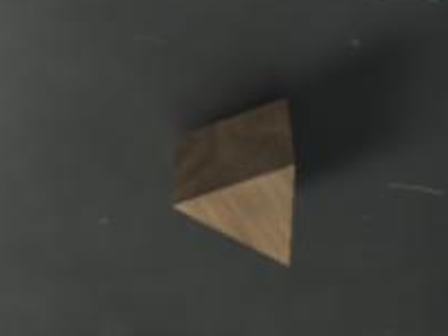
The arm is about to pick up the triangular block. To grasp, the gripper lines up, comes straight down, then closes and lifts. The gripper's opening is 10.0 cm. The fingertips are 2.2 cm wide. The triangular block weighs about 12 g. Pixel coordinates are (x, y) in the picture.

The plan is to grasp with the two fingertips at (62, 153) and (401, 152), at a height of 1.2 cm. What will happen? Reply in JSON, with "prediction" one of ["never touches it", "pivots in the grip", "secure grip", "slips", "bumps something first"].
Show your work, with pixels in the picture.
Way in: clear.
The fingers overlap it by 1.4 cm from their tips.
Width at the pads: 3.3 cm
Once gripped, the pads press on it head-on.
Weight: about 12 g
Center of mass: (249, 178), 0.9 cm horizontally from the middle of where it's gripped
The pads can hold that.
Answer: {"prediction": "secure grip"}
